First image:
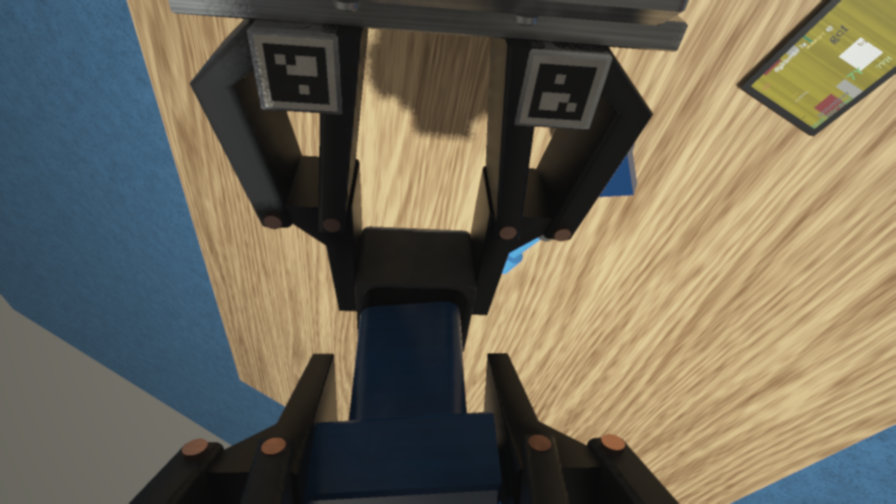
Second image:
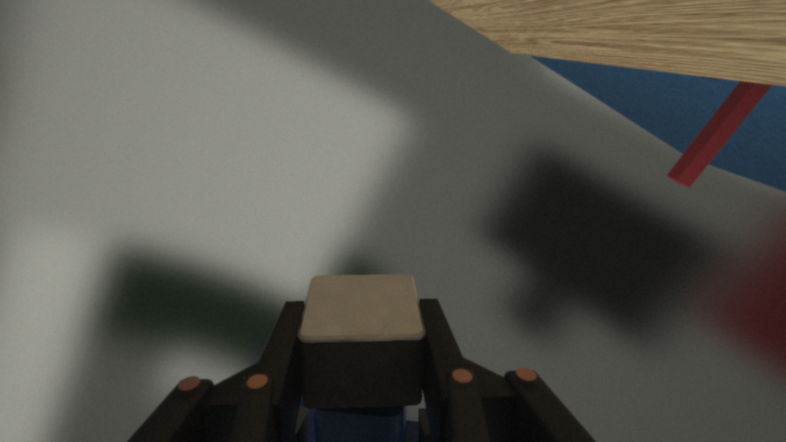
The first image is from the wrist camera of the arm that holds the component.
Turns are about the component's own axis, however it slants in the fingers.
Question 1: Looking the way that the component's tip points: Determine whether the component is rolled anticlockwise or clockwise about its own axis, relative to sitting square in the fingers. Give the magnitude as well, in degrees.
anticlockwise, 7°
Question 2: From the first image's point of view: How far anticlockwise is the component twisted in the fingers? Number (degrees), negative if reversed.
7
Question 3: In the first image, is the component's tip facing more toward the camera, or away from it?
away
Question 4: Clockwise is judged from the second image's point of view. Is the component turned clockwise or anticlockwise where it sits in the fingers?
clockwise
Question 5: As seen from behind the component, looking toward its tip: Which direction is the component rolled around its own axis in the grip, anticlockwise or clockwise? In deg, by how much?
anticlockwise, 7°
